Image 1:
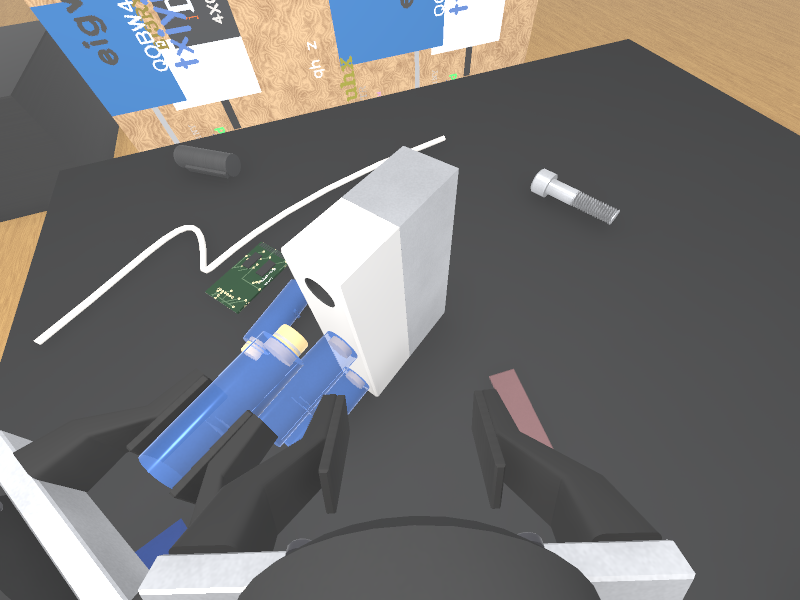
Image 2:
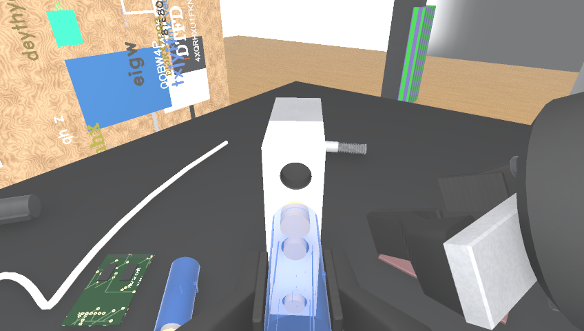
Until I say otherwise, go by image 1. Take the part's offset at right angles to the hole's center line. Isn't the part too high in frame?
No
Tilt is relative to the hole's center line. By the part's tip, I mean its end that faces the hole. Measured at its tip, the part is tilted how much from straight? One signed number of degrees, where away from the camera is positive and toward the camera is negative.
+2°
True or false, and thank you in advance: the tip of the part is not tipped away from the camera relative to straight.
False
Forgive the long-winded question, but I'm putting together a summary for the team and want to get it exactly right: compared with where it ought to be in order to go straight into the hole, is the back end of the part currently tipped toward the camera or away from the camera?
Toward
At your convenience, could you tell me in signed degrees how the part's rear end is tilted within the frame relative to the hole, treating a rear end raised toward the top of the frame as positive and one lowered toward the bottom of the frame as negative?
-2°
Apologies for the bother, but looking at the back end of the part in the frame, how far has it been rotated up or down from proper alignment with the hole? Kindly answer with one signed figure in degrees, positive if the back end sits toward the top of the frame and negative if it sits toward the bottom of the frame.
-2°
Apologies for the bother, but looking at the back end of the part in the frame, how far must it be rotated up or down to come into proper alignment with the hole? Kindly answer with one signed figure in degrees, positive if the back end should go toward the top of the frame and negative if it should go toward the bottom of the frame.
+2°
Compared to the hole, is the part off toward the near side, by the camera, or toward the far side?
Toward the far side, 6.4 mm.
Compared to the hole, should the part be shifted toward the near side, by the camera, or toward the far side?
Toward the near side, 6.4 mm.
